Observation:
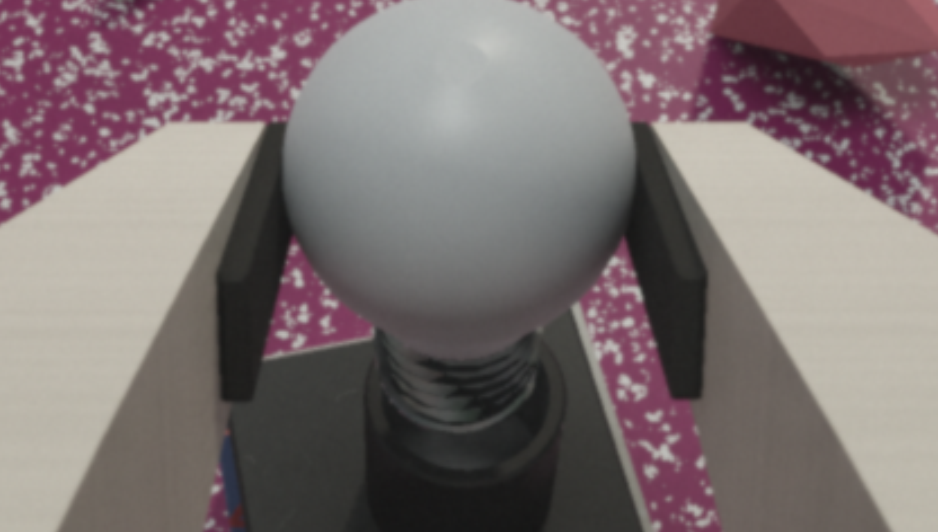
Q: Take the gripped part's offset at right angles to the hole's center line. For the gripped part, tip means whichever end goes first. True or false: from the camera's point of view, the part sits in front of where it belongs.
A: True
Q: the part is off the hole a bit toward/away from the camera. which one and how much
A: toward, 0.9 mm
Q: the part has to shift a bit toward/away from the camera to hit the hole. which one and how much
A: away, 0.9 mm
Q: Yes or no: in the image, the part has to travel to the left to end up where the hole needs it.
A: No
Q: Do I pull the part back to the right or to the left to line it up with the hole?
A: right
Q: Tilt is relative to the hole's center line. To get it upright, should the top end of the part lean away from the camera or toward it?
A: away
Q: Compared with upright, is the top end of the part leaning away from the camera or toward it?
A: toward
